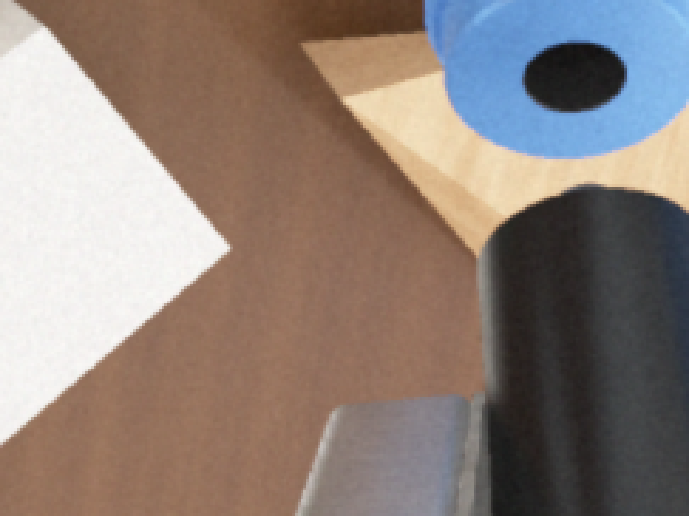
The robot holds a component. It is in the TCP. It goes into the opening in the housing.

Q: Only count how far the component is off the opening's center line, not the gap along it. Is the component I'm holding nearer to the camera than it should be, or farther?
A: It's farther than it should be.
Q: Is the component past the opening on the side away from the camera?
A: Yes
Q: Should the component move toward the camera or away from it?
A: toward
